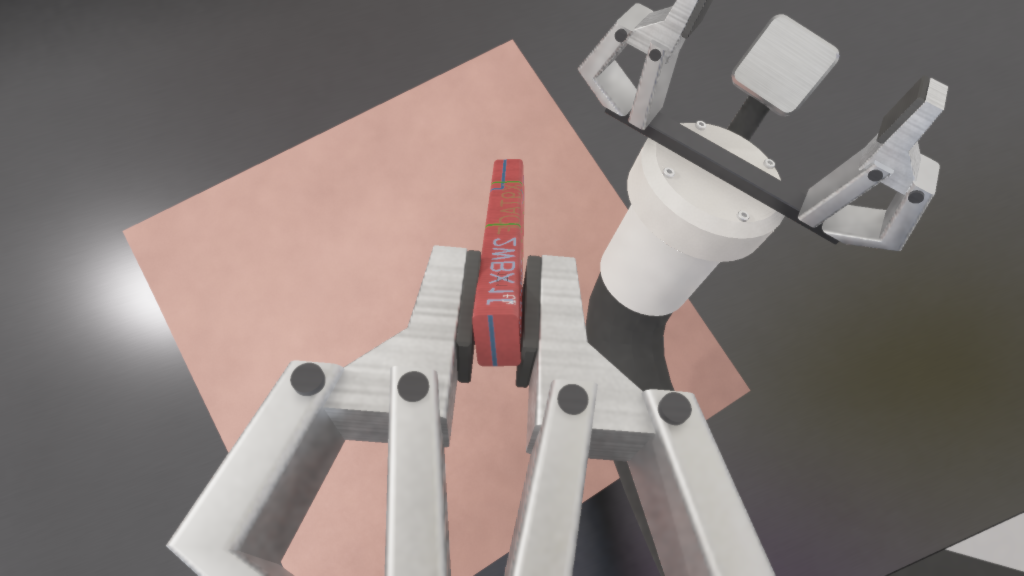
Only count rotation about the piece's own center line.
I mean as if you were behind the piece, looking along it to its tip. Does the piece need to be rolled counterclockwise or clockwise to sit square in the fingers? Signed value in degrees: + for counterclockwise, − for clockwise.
-8
